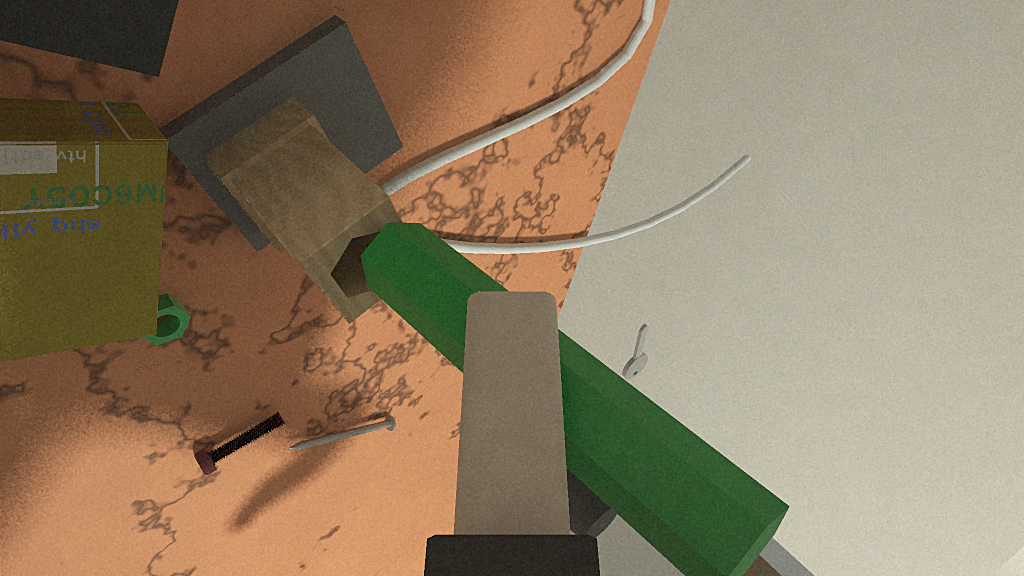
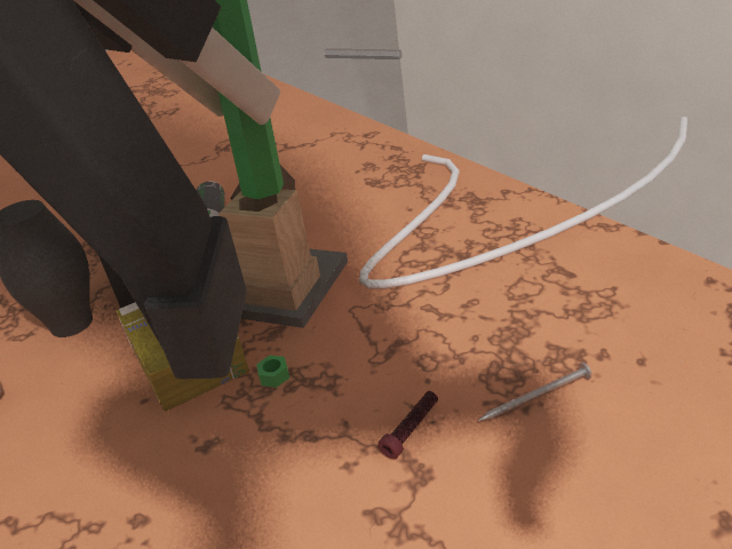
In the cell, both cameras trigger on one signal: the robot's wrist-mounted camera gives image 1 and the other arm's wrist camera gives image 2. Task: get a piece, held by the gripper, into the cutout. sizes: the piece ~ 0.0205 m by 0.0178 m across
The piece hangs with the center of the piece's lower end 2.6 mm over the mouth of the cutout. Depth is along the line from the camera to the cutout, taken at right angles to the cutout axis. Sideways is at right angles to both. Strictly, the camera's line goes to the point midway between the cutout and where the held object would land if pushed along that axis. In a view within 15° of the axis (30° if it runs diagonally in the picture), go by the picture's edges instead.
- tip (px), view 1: (393, 254)
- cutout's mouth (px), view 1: (368, 263)
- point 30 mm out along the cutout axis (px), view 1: (436, 335)
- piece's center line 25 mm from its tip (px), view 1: (456, 307)
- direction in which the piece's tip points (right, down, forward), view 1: [-0.67, -0.51, 0.54]
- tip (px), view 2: (263, 189)
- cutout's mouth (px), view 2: (258, 201)
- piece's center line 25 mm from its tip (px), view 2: (252, 139)
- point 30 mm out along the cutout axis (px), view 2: (243, 142)
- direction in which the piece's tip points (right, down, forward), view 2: [0.12, 0.85, 0.52]
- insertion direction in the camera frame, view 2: [0.13, 0.81, 0.57]
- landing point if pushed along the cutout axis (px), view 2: (264, 194)
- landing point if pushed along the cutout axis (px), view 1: (388, 249)

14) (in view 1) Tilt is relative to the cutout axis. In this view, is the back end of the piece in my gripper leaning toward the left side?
No

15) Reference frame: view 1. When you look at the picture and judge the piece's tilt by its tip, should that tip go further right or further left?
The tip should go further right.

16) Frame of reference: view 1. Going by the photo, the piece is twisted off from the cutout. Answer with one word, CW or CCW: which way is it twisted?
CW

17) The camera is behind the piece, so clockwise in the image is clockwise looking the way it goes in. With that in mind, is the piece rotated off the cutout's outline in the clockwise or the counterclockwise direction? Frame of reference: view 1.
It's rotated off in the clockwise direction.

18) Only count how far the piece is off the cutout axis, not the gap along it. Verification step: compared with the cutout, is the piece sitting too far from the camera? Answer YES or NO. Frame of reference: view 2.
YES

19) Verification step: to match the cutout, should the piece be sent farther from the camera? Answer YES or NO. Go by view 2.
NO
